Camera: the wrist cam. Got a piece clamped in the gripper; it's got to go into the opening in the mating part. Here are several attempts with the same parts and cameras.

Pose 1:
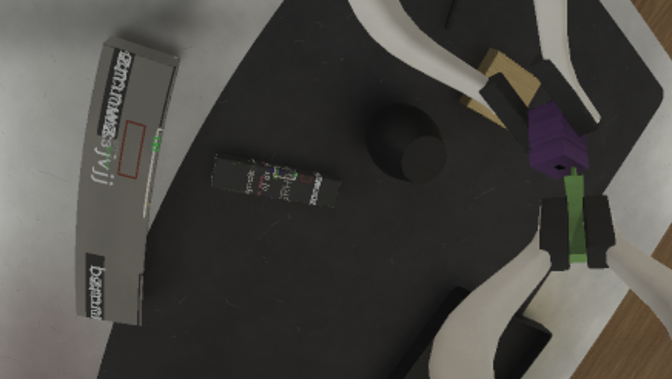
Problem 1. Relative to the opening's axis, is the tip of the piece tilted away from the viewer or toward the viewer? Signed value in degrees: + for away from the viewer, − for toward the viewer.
3

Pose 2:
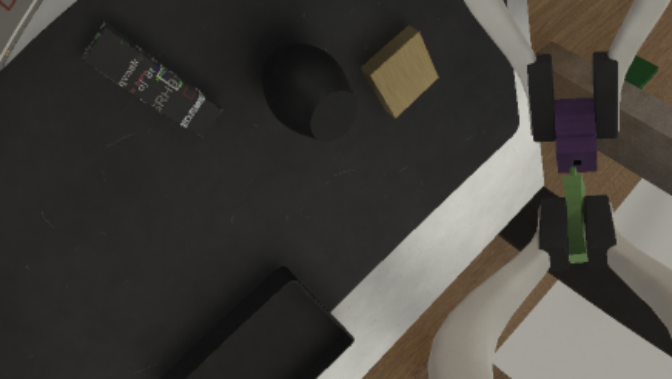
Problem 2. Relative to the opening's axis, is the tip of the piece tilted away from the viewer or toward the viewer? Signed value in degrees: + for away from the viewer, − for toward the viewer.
0

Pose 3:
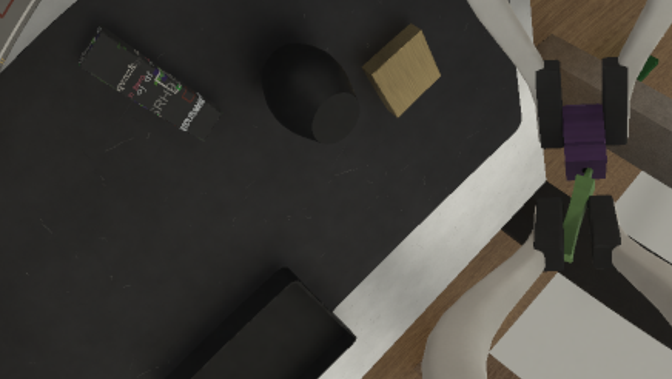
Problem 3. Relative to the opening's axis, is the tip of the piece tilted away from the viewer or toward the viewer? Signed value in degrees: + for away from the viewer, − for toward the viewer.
0

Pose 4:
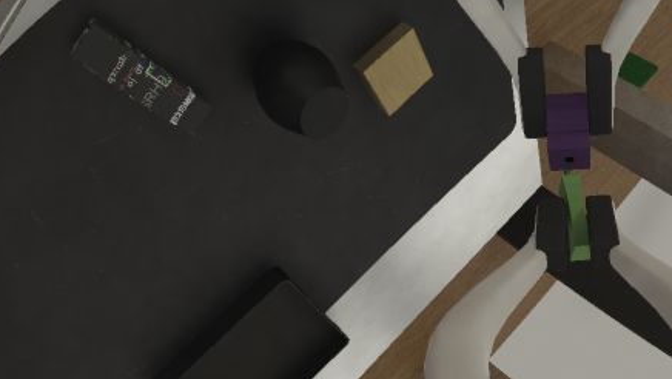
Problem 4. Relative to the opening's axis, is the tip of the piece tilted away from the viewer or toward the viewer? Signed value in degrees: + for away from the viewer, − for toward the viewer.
10

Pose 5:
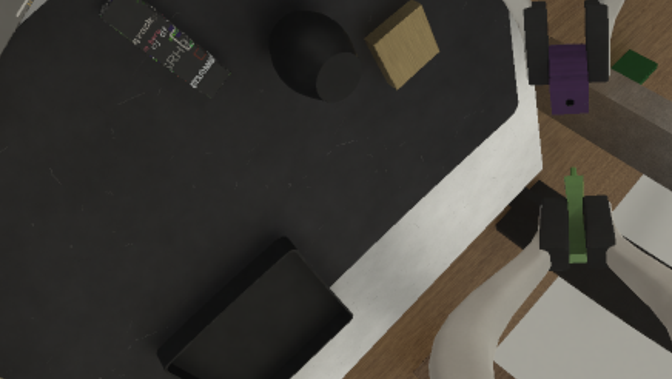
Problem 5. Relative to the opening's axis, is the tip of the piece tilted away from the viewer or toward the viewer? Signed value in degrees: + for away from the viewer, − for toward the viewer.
0

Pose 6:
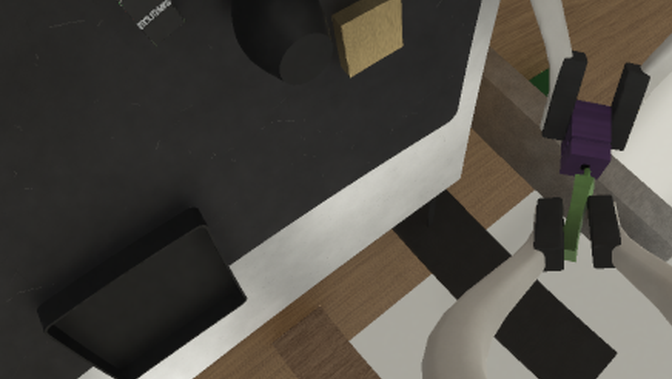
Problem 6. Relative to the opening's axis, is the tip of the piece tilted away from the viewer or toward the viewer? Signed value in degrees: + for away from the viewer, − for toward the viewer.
3

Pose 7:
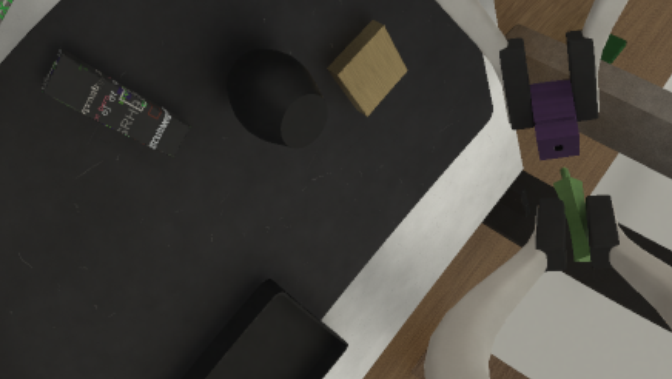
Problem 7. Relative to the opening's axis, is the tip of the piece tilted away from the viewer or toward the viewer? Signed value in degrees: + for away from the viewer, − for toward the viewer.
-3

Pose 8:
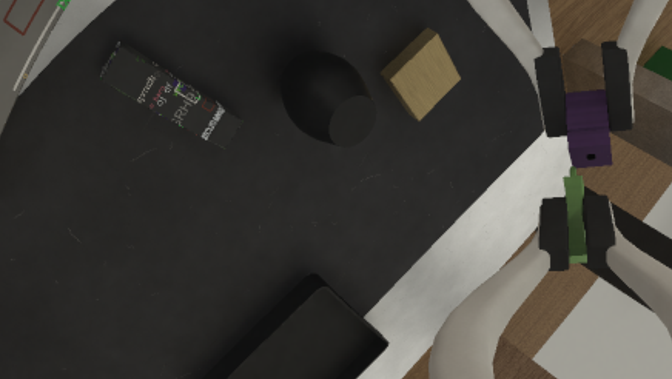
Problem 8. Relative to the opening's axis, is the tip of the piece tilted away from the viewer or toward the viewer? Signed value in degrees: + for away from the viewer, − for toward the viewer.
-2
